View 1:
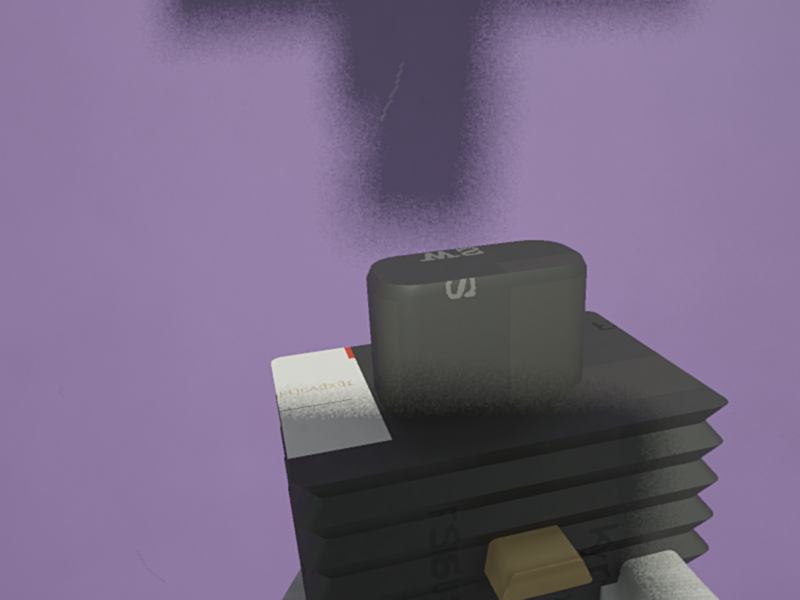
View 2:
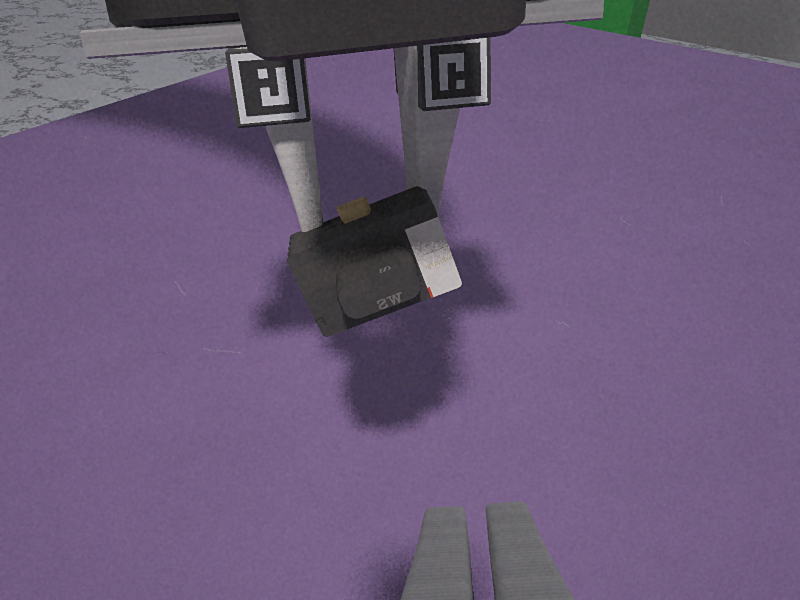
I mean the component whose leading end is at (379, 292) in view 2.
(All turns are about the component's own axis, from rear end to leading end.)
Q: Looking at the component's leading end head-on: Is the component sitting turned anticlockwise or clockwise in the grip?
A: Anticlockwise
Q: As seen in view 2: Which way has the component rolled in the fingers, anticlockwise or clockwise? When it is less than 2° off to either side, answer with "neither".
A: Anticlockwise
